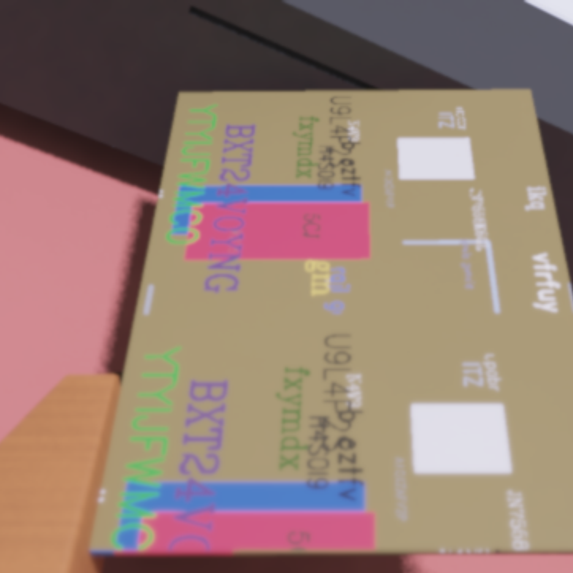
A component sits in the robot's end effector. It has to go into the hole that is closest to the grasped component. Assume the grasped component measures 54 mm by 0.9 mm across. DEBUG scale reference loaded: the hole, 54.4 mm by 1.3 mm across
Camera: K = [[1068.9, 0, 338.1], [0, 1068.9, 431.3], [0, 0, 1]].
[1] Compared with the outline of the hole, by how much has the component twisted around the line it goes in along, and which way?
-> Anticlockwise, 26°.
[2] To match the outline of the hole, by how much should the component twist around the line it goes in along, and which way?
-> Clockwise, 26°.
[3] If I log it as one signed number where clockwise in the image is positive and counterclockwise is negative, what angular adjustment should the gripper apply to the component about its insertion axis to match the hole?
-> 26°
